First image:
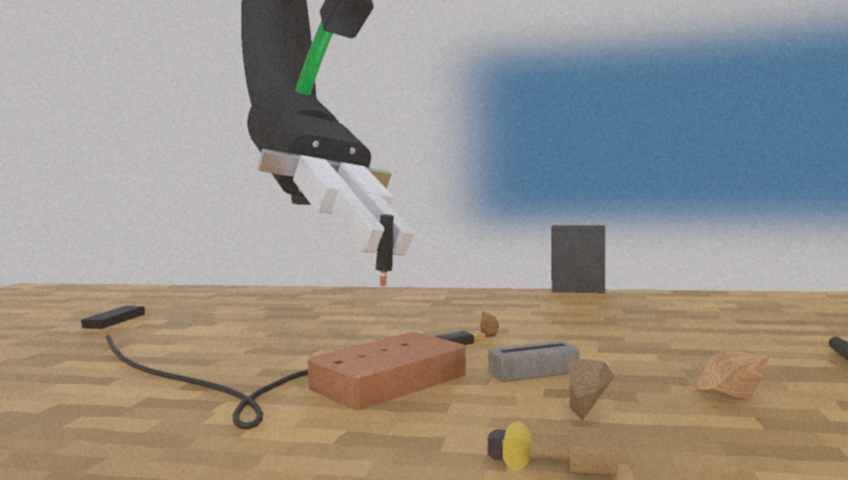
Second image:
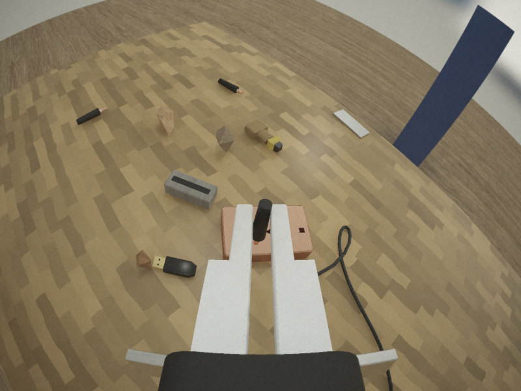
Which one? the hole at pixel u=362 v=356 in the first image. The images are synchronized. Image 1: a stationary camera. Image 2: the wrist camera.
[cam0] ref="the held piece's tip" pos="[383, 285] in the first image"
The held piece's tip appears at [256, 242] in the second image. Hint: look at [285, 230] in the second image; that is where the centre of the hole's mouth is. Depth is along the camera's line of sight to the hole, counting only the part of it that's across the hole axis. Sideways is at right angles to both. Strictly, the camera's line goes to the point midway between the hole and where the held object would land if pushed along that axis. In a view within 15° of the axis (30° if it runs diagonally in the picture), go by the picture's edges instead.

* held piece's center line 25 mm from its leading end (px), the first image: [384, 251]
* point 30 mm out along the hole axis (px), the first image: [360, 310]
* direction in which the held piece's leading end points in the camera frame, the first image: [-0.07, 0.98, 0.20]
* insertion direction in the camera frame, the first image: [0.03, 0.99, 0.11]
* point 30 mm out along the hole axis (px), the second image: [293, 216]
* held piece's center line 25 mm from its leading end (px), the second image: [260, 225]
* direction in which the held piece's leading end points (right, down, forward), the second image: [-0.15, 0.68, 0.72]
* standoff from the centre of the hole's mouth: 3.7 cm
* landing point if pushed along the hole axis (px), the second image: [249, 258]
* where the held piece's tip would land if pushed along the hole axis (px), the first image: [384, 336]
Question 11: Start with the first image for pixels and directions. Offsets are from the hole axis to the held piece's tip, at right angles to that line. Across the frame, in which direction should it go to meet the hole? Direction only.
left
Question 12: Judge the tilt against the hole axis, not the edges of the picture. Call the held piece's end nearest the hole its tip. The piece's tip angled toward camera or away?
away
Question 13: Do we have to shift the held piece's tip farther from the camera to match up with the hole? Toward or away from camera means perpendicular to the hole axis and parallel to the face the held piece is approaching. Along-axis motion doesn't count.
no
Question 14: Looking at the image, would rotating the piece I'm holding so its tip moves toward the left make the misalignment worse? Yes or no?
Yes
